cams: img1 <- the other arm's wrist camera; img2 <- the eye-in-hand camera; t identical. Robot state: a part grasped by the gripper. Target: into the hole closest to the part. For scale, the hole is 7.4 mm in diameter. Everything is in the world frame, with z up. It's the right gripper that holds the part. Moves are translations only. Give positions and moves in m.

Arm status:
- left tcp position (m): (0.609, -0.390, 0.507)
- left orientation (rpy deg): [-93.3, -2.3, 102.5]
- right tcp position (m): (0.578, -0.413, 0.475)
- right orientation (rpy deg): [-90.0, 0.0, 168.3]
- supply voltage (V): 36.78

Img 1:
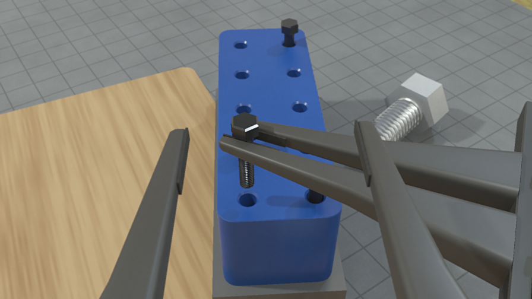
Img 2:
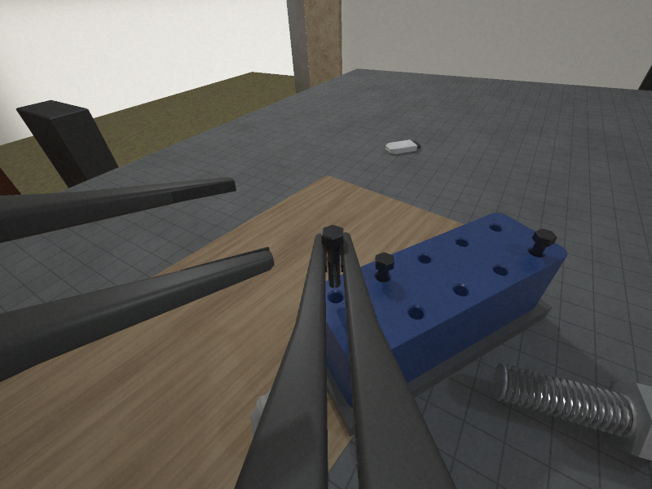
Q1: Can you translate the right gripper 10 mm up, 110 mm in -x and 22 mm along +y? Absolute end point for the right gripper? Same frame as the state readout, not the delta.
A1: (0.468, -0.391, 0.485)
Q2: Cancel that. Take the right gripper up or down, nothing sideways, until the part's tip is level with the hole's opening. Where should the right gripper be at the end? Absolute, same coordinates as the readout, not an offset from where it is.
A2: (0.578, -0.413, 0.465)
